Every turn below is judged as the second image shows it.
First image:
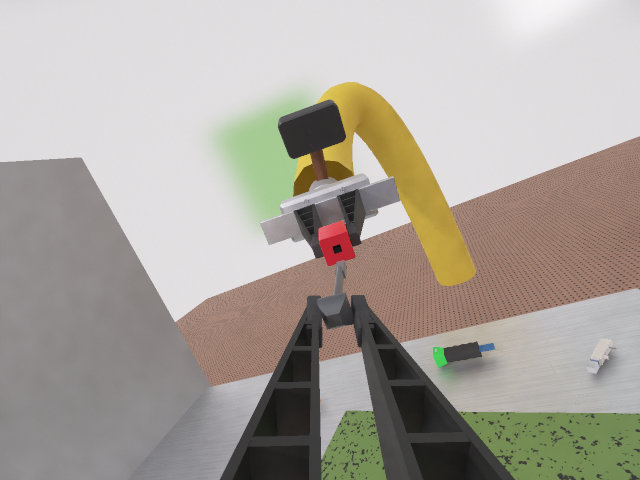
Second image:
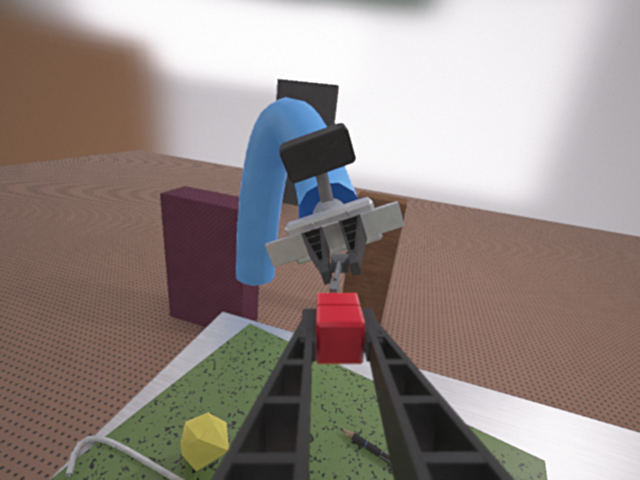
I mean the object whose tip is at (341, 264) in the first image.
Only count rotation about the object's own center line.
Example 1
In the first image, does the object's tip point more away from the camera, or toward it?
Away
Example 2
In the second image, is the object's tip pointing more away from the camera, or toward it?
Toward
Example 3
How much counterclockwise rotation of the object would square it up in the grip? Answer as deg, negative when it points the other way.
18
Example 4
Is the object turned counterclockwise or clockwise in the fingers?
Clockwise
